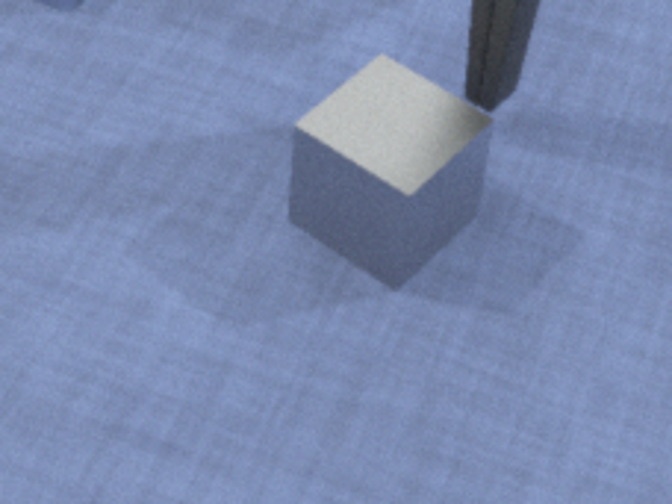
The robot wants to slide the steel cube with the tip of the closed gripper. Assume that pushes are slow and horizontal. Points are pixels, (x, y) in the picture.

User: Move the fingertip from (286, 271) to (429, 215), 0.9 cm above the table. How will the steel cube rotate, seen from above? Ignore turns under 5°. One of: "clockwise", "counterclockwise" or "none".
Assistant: counterclockwise
